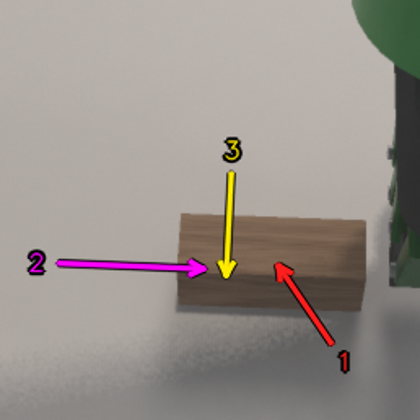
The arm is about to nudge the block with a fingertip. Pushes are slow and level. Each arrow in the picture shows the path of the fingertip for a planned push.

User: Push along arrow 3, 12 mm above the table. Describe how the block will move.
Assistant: It slides, and turns counterclockwise by about 45° (seen from above).
